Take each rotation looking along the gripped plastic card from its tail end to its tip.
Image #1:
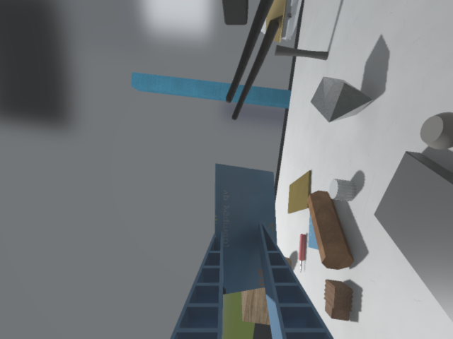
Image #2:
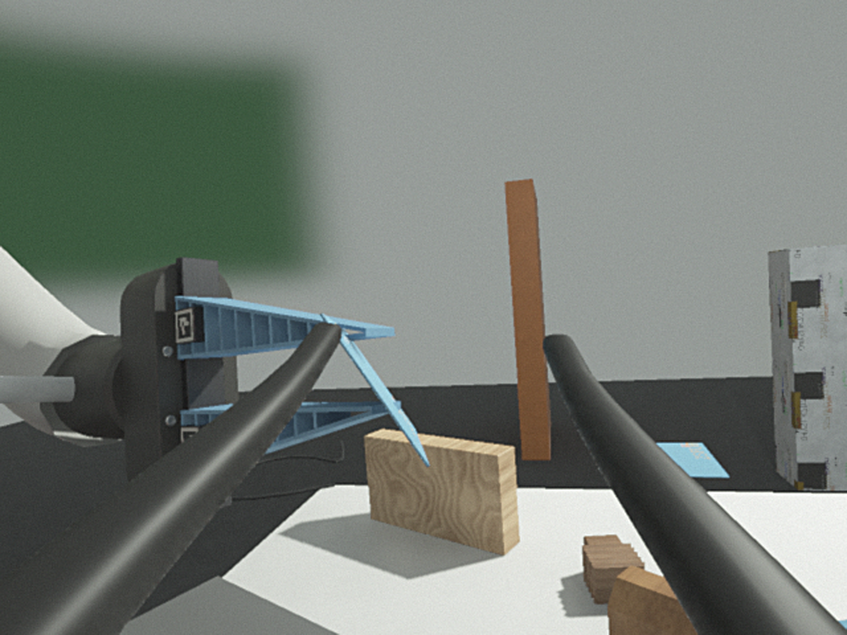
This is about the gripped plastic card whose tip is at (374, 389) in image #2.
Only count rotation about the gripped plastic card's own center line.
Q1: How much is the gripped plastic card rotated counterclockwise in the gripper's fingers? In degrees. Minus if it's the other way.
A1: -31
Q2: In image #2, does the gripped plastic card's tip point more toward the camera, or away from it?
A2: Toward
